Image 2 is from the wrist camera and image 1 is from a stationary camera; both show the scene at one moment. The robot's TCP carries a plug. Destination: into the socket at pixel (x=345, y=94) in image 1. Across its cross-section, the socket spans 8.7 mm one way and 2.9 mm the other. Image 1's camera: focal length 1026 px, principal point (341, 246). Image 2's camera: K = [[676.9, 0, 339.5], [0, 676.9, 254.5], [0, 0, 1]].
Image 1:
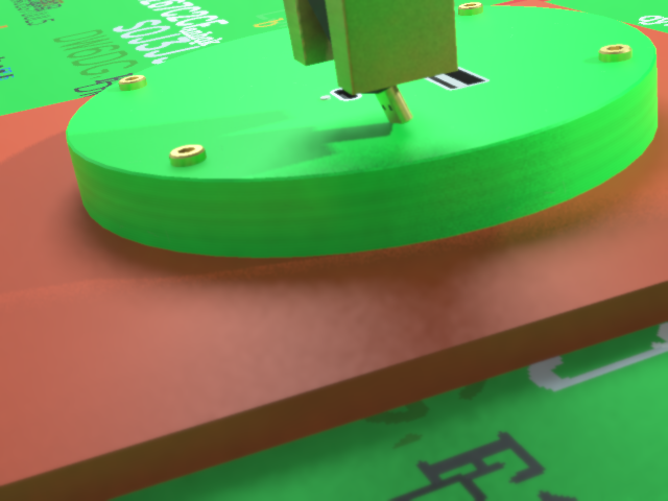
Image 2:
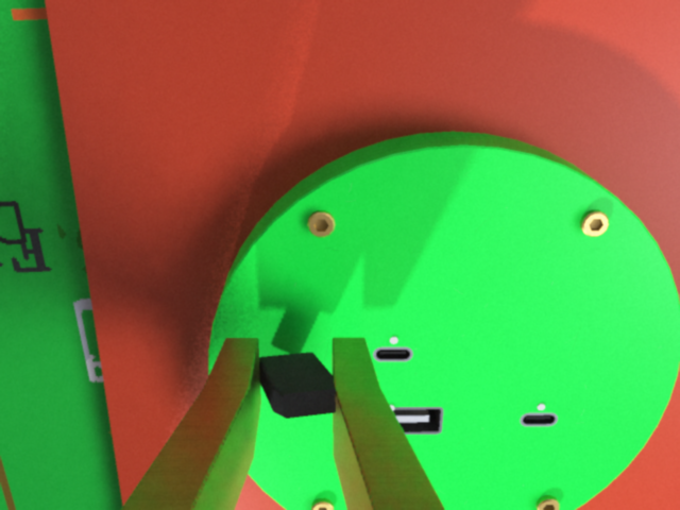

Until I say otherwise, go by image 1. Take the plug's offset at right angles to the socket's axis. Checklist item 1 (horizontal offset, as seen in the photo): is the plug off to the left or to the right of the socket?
Right

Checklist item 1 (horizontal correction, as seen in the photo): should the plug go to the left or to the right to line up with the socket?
Left

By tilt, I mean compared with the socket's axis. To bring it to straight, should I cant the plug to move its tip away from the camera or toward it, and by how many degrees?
Tip away from the camera, 7°

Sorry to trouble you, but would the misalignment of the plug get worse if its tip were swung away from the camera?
No

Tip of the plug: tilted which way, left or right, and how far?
20° to the right

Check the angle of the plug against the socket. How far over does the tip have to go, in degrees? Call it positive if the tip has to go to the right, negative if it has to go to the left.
-20°

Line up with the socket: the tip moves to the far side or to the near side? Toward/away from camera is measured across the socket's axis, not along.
Far side

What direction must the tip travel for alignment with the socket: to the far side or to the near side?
Far side
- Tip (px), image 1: (401, 120)
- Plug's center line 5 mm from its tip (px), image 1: (388, 95)
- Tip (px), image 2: (281, 359)
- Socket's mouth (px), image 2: (393, 354)
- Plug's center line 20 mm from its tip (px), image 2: (296, 381)
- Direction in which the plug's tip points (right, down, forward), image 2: [-0.24, -0.10, 0.97]
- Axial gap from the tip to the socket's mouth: 1 mm
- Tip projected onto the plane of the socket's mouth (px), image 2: (282, 357)
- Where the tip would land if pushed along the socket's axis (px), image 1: (402, 127)

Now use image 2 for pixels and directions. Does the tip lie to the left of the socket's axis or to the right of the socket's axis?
Left

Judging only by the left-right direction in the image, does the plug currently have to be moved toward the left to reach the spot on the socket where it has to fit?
No
